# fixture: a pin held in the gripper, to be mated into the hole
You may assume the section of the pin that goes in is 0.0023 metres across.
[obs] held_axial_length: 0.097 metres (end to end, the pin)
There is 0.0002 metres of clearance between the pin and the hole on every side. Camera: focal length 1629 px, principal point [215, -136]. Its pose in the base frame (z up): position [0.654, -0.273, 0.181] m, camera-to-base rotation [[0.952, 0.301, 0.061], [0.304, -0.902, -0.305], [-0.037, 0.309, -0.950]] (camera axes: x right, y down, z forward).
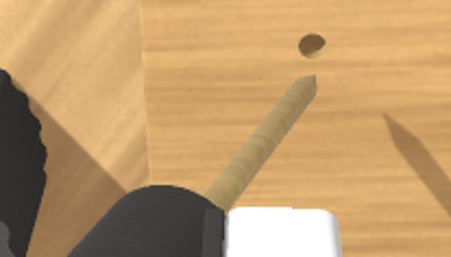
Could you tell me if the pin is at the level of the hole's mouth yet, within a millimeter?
No

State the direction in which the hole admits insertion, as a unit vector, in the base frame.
[0.00, 0.00, -1.00]

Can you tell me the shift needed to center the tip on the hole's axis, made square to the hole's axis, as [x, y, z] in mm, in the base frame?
[0.0, -0.2, 0.0]
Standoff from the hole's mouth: 7.0 mm
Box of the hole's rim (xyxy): [298, 33, 326, 59]
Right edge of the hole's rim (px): [326, 45]
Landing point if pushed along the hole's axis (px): [312, 44]

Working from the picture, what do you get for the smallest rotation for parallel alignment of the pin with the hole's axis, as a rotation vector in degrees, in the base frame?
[-1, 17, 0]
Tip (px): [314, 76]

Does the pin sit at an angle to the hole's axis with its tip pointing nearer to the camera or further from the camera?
Further

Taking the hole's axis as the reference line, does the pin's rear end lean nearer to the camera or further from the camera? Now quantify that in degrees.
6 deg nearer
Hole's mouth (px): [312, 46]
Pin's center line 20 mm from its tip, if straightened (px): [319, 184]
